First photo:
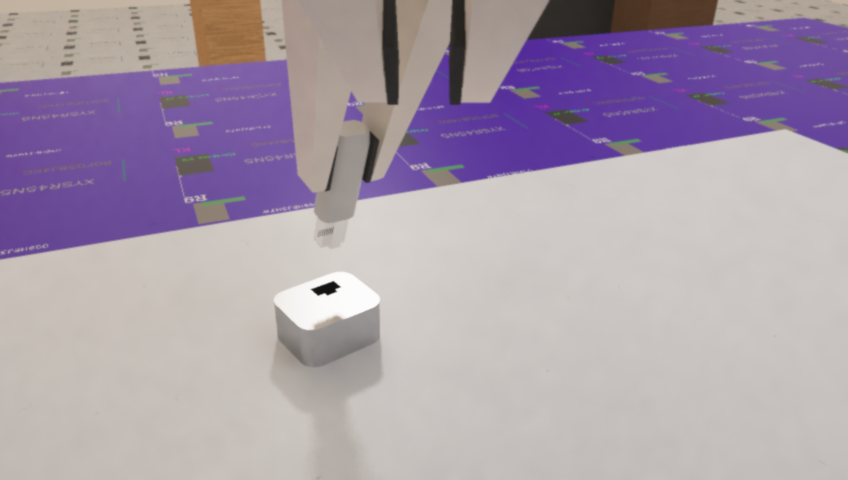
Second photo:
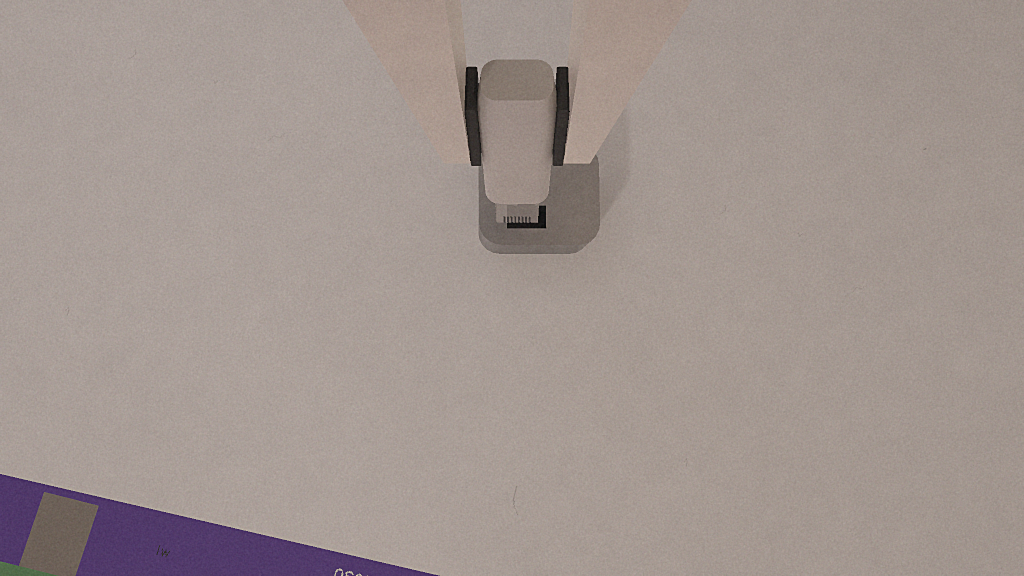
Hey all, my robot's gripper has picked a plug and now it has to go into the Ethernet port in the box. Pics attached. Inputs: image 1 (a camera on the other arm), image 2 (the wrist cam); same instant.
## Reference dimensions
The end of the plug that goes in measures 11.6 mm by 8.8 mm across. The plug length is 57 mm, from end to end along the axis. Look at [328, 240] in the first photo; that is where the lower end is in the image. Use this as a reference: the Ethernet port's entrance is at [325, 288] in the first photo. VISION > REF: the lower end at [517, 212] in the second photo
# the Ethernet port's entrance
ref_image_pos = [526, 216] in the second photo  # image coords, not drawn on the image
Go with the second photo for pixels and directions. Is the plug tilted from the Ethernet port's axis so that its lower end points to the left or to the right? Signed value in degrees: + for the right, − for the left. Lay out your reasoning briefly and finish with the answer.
Lower end at [517, 212]
50 mm back along its center line: [517, 100]
If it were straight, that would be at [533, 160]
The difference has a component of 16.0 px to the left
At about 4.85 px/mm, that's 16.0 / 4.85 = 3.3 mm
Its back end leans asin(3.3 / 50) = 4° that way, so its lower end points to the right
Answer: 4

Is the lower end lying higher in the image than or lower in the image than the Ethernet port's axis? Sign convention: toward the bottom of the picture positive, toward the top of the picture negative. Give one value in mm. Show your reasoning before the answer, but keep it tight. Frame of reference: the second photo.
Lower end at [517, 212], Ethernet port at [526, 216]
Gap along the axis ≈ 20.9 mm
Pushed straight in, it lands at [512, 226]
Its miss has a component of 9.9 px toward the bottom of the picture
Scale that way ≈ 3.12 px/mm
Offset = 9.9 / 3.12 = 3.2 mm
Answer: 3.2

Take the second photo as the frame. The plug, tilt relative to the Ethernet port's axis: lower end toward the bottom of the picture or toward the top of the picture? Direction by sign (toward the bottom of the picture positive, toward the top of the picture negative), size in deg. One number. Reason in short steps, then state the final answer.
Lower end at [517, 212]
50 mm back along its center line: [517, 100]
If it were straight, that would be at [533, 160]
The difference has a component of 62.2 px toward the top of the picture
At about 4.73 px/mm, that's 62.2 / 4.73 = 13.2 mm
Its back end leans asin(13.2 / 50) = 15° that way, so its lower end points toward the bottom of the picture
Answer: 15

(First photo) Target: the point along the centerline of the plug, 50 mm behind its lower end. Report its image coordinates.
[347, 142]

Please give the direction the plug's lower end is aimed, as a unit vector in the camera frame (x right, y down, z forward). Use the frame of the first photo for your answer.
[-0.23, 0.76, 0.61]

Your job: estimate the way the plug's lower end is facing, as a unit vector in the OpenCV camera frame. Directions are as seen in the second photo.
[0.00, 0.35, 0.94]

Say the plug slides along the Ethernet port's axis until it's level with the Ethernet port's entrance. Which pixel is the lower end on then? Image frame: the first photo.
[331, 281]

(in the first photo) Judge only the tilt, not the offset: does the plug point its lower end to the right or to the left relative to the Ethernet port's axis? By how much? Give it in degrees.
left, 11°

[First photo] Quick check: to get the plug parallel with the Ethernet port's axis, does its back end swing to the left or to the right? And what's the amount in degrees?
left, 11°
